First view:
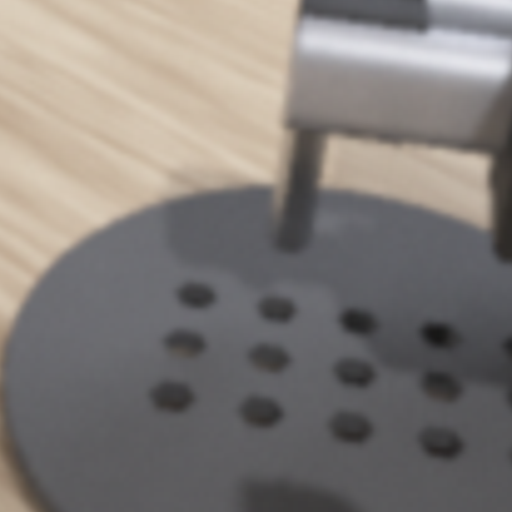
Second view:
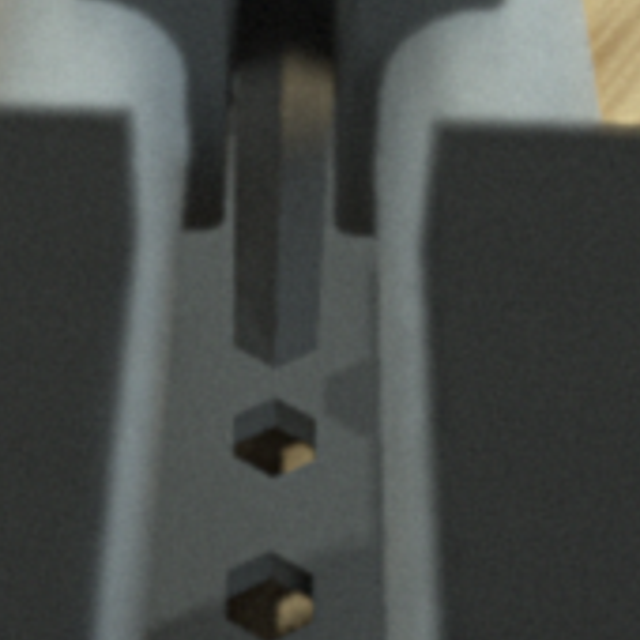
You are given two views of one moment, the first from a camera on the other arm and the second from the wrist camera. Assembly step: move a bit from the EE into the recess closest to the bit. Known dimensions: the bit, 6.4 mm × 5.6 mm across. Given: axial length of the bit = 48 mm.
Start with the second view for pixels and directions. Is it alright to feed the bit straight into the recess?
Yes. It's lined up and straight, so slide it straight in.
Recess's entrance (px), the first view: (276, 308)
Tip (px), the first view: (287, 243)
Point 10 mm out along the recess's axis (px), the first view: (285, 256)
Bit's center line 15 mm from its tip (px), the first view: (302, 157)
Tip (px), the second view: (275, 332)
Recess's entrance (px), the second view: (274, 437)
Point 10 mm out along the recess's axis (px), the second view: (276, 353)
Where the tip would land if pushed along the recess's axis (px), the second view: (272, 438)
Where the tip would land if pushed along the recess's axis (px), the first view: (277, 309)
